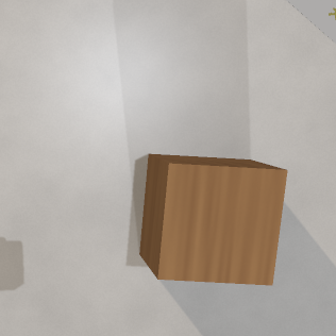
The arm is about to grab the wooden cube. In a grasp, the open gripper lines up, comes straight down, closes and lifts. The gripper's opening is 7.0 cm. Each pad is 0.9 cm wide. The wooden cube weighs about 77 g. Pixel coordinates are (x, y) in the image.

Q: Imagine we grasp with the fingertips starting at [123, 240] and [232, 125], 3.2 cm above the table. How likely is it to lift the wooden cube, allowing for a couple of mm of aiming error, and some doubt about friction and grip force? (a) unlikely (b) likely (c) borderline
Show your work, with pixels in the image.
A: Way in: clear.
The fingers overlap it by 1.9 cm from their tips.
They meet a corner or a slope.
That's too steep for friction to hold.
Answer: a
